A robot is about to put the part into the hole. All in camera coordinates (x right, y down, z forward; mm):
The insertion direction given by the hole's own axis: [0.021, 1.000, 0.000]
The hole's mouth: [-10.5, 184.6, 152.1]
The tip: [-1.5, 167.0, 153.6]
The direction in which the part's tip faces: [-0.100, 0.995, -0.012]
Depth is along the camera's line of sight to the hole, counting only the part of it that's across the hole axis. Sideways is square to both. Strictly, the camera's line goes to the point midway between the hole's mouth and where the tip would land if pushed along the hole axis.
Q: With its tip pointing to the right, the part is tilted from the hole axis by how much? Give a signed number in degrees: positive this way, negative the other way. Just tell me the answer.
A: -7
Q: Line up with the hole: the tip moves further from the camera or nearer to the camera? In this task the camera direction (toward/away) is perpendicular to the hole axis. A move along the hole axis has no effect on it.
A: Nearer
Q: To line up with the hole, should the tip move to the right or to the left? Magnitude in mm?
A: 9 mm left
